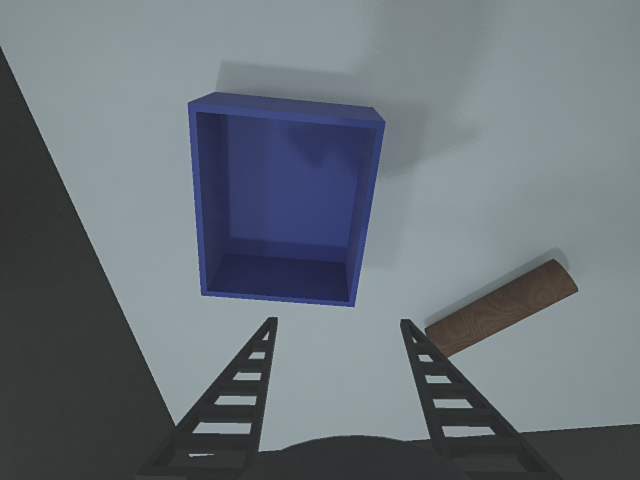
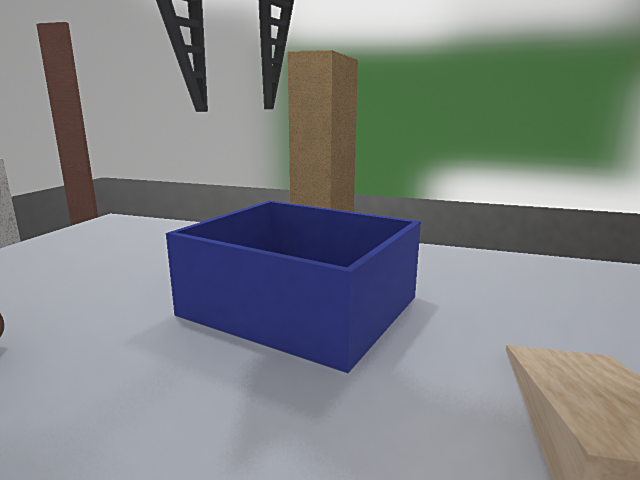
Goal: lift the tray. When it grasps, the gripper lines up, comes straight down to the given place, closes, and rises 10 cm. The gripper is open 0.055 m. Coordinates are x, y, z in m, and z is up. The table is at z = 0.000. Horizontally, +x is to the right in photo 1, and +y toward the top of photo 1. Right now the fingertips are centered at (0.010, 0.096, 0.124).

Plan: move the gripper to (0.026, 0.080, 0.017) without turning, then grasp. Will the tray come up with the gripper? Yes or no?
Yes

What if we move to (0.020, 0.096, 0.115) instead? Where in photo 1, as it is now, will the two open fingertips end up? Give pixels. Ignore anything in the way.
(302, 307) and (419, 309)

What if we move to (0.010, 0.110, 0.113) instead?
(278, 279) and (398, 281)
